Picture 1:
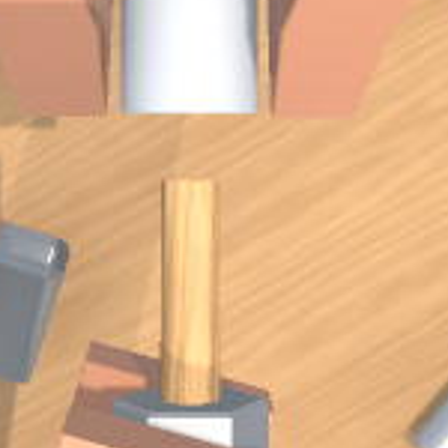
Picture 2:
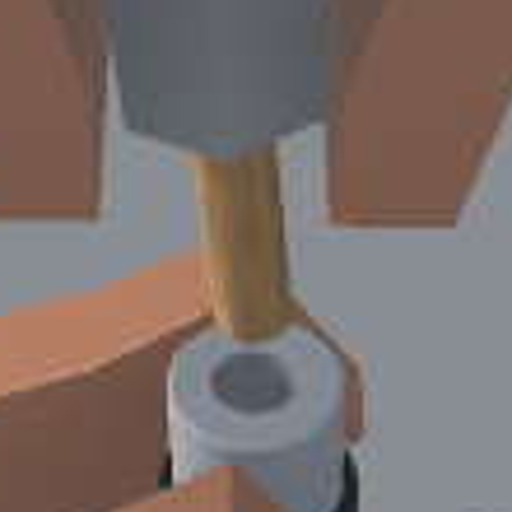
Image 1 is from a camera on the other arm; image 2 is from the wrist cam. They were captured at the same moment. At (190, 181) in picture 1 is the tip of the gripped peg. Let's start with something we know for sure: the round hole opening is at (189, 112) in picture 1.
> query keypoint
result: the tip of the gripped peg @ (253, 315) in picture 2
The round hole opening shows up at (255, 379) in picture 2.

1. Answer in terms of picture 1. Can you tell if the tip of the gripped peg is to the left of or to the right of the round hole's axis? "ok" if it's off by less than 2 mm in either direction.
ok
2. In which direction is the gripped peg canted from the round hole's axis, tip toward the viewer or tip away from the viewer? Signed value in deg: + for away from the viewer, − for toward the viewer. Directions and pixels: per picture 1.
3.6
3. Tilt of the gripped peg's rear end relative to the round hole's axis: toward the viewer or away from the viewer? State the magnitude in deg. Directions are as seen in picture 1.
3.6° toward
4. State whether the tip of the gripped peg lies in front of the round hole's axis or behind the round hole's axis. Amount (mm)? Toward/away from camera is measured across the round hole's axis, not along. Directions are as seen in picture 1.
0.0 mm
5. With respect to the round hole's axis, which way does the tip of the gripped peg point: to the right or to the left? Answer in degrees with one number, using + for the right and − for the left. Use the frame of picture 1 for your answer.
-0.1
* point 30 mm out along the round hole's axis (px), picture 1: (187, 375)
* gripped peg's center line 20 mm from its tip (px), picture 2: (233, 136)
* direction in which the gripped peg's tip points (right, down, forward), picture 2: [0.09, 0.75, 0.66]
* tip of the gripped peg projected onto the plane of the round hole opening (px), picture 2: (255, 377)
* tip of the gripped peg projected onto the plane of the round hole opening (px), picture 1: (191, 112)
